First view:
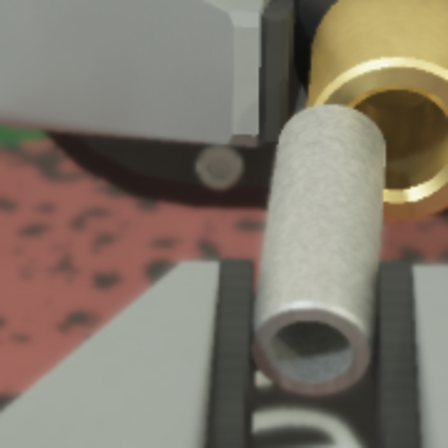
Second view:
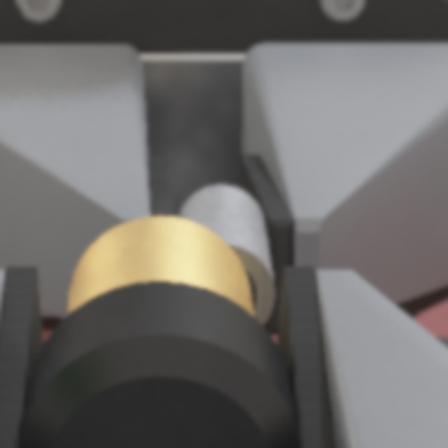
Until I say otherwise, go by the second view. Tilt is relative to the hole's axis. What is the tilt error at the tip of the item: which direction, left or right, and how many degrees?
Left, 2°
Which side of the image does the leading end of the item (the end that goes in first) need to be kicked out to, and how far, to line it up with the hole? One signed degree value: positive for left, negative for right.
-2°
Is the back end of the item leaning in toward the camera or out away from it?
away
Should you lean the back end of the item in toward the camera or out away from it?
toward
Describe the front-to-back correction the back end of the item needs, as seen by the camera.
Leaning toward the camera
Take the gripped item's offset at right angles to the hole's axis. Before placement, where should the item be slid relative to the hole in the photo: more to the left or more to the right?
It should be slid more to the left.
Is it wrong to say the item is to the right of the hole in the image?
No
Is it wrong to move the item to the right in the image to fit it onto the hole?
Yes
